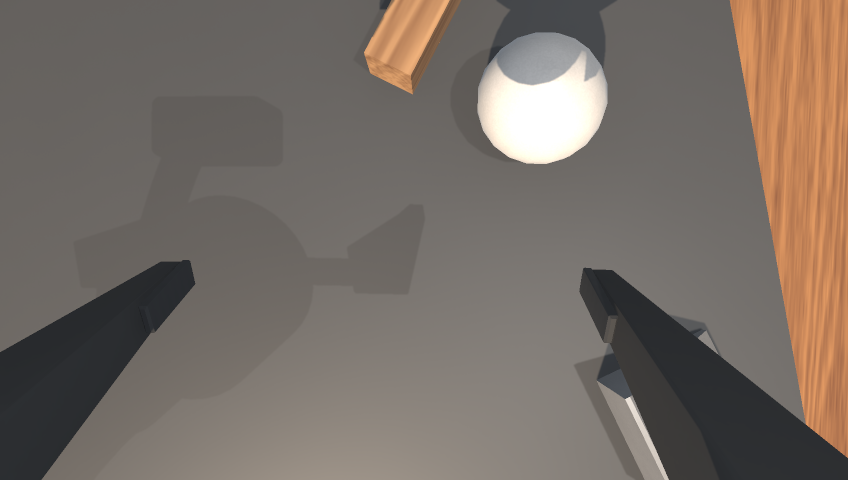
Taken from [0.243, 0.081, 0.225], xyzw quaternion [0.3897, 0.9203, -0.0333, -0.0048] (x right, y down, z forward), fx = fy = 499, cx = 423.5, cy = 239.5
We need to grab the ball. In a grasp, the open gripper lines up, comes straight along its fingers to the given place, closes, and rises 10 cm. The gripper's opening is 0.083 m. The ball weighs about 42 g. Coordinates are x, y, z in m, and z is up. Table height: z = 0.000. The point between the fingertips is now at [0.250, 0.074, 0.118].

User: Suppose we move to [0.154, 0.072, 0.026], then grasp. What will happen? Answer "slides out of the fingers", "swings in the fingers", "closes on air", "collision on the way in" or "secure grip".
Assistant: secure grip

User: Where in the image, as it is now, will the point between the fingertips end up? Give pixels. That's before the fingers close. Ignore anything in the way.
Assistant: [567, 98]

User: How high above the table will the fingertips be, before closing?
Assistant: 0.026 m
